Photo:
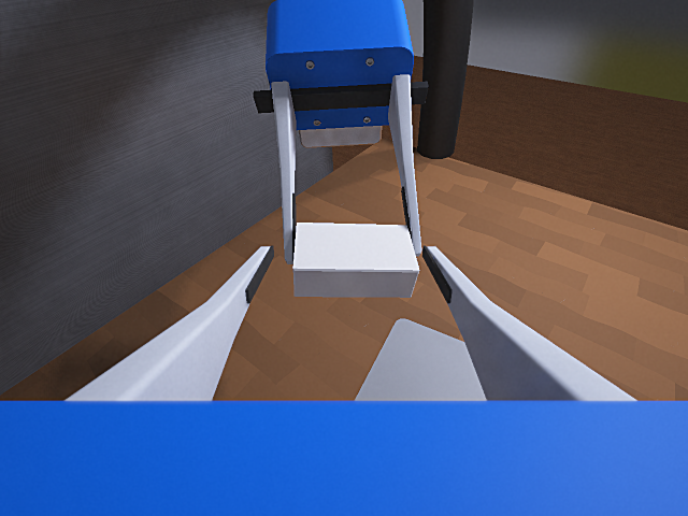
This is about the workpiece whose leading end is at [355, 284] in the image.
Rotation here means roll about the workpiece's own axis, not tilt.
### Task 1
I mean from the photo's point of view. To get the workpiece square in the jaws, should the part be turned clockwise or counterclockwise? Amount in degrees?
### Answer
counterclockwise, 6°
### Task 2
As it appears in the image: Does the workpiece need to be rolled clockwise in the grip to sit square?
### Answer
no
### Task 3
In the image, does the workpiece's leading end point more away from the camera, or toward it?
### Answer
toward
